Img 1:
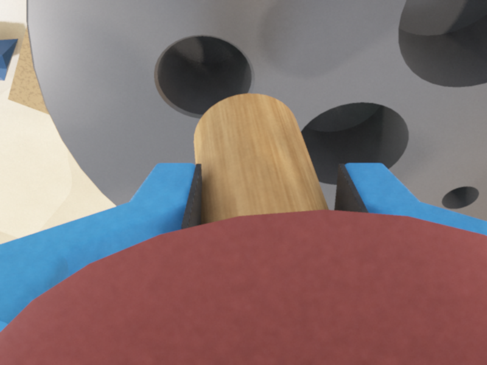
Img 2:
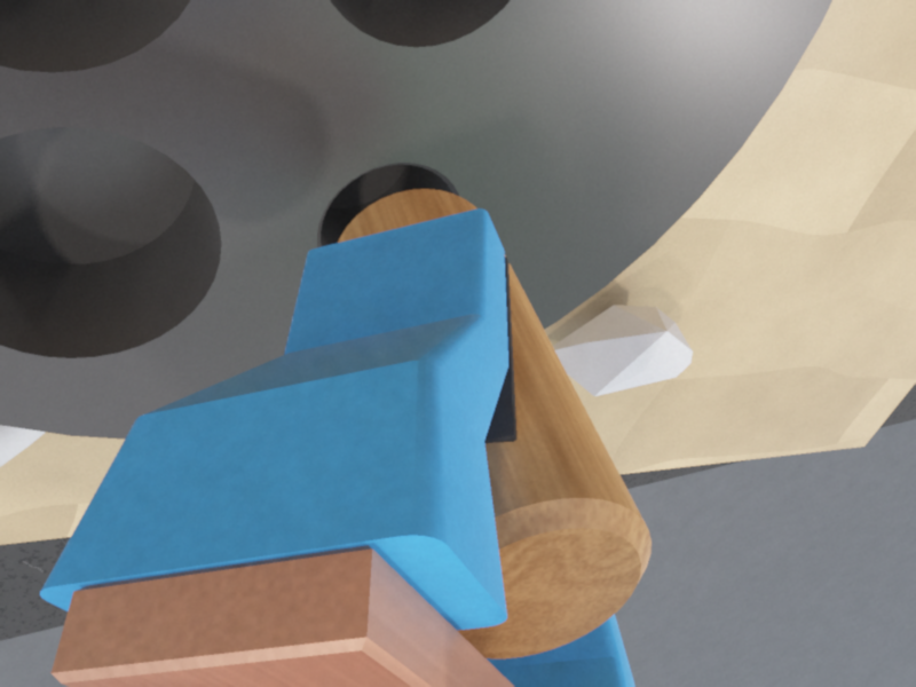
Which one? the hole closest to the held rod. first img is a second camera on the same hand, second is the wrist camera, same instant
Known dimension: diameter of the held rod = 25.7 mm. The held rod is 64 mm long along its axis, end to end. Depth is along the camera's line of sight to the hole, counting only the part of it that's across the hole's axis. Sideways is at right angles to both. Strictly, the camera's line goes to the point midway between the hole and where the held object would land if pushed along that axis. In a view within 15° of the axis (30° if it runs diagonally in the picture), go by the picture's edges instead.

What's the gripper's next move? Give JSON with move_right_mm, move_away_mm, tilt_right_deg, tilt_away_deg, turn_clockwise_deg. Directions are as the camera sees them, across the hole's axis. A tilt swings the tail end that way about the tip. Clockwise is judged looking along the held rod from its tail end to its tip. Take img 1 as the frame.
{"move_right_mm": -10.7, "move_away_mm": -0.7, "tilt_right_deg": -6, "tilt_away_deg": 5, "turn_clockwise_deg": 0}

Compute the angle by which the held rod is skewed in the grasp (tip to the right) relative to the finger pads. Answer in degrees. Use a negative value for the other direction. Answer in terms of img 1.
-7
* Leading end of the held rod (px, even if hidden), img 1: [245, 133]
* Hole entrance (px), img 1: [204, 80]
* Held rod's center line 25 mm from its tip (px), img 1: [261, 205]
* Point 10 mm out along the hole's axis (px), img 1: [203, 103]
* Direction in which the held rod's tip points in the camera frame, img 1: [-0.13, -0.68, 0.72]
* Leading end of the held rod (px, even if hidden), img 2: [412, 255]
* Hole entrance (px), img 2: [391, 230]
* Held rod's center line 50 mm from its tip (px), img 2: [503, 496]
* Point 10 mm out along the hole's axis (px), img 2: [409, 262]
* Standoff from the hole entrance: 21.1 mm
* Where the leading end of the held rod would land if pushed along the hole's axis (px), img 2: [373, 185]
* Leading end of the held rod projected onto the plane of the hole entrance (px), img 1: [243, 83]

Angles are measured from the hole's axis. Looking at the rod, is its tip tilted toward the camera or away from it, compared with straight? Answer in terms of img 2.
away

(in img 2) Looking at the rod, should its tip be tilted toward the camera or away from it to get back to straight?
toward
